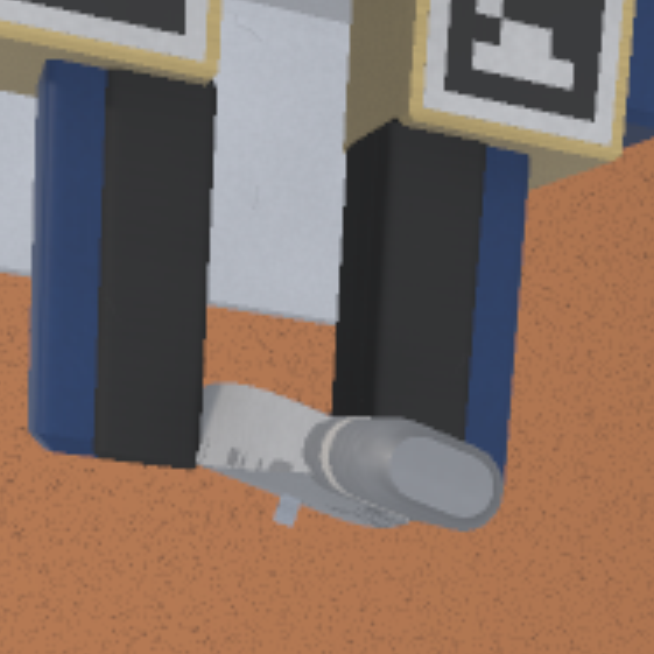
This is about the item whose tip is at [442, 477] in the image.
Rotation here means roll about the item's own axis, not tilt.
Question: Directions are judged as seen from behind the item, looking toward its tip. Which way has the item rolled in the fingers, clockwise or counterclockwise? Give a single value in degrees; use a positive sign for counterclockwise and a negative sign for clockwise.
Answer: 15
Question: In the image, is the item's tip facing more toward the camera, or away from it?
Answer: toward
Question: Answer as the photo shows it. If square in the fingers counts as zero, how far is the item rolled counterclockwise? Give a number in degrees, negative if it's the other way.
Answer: -15
